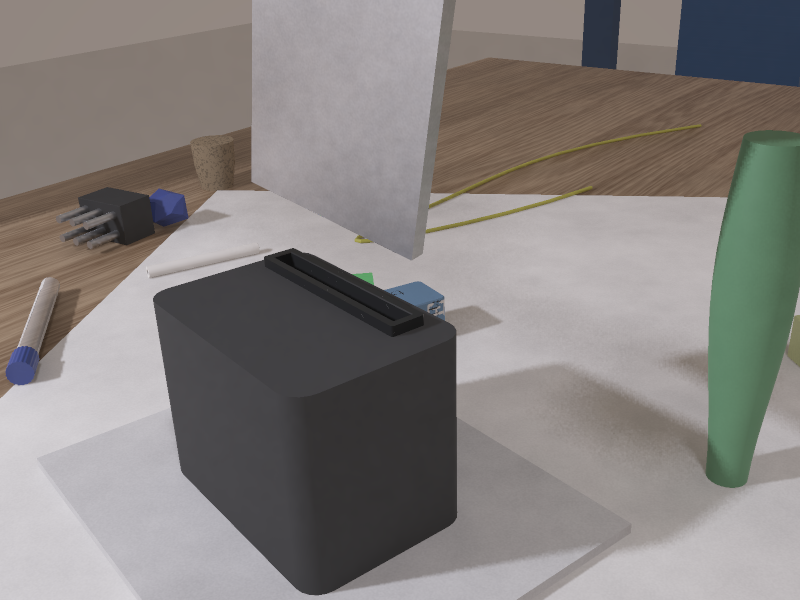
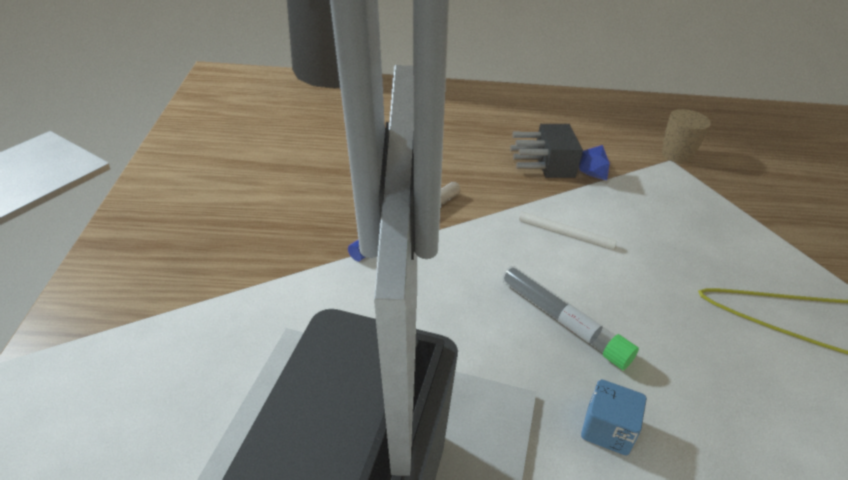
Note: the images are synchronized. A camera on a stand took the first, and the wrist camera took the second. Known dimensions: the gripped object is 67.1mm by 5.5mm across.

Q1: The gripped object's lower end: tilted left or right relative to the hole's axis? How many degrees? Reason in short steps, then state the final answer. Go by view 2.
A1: Lower end at [405, 371]
50 mm back along its center line: [403, 287]
If it were straight, that would be at [413, 259]
The difference has a component of 8.6 px left
At about 3.68 px/mm, that's 8.6 / 3.68 = 2.3 mm
Its rear end leans asin(2.3 / 50) = 3° that way, so its lower end points right
Final answer: right, 3°
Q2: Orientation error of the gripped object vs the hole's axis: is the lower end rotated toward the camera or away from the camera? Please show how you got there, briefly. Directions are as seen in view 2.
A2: Lower end at [405, 371]
50 mm back along its center line: [403, 287]
If it were straight, that would be at [413, 259]
The difference has a component of 25.5 px toward the camera
At about 2.53 px/mm, that's 25.5 / 2.53 = 10.1 mm
Its rear end leans asin(10.1 / 50) = 12° that way, so its lower end points away from the camera
Final answer: away
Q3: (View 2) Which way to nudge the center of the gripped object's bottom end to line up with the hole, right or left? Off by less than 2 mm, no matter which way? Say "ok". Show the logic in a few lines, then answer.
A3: Lower end at [405, 371], hole at [402, 412]
Gap along the axis ≈ 23.0 mm
Pushed straight in, it lands at [402, 412]
Its miss has a component of 0.1 px left
Scale that way ≈ 2.84 px/mm
Offset = 0.1 / 2.84 = 0.0 mm
Final answer: ok
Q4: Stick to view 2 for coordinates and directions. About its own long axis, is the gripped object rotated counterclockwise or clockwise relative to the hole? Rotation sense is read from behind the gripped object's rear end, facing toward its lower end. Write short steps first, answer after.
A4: Across its lower end, its midline runs from [397, 371] to [414, 372]
Matched to the hole, that would run from [397, 369] to [413, 373]
So it's rolled about 14° counterclockwise
Final answer: counterclockwise
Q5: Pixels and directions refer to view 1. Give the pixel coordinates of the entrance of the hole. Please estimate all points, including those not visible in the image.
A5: [337, 283]
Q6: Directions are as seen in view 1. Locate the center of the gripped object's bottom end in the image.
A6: [332, 216]
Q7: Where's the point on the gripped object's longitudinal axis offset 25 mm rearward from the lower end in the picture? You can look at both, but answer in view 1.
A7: [337, 143]
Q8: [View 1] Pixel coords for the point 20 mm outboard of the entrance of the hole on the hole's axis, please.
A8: [333, 225]
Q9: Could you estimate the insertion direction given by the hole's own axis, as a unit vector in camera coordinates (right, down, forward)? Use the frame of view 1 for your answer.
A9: [0.03, 0.90, 0.42]
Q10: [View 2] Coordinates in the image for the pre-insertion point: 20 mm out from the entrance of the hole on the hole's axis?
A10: [405, 377]
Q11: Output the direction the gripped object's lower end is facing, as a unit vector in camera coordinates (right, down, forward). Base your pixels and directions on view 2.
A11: [-0.01, 0.62, 0.79]
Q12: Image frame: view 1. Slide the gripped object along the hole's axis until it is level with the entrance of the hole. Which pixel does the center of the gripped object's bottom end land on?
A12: [337, 283]
